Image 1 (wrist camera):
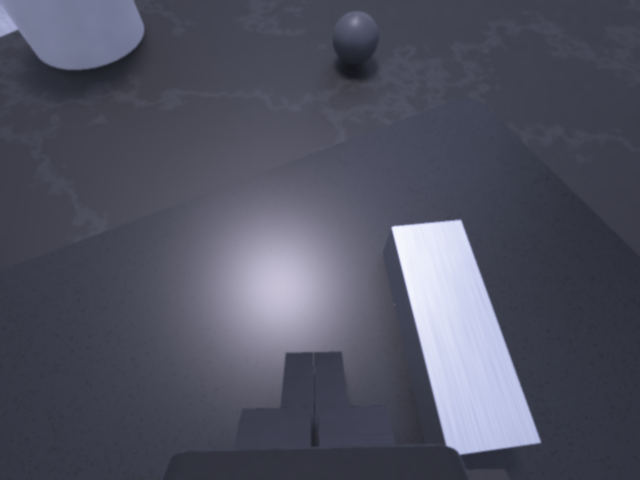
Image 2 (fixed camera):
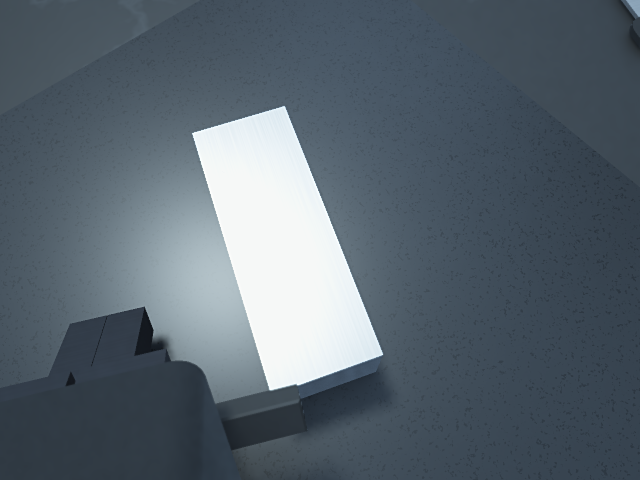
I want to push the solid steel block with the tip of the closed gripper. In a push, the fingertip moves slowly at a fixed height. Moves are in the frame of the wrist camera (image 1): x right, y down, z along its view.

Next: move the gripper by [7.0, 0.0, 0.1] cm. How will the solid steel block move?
It slides, and turns counterclockwise by about 50° (seen from above).

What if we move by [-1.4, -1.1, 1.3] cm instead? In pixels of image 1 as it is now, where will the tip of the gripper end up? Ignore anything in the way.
[281, 323]

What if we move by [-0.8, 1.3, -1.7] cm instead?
[289, 411]

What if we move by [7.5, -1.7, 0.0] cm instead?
[498, 317]
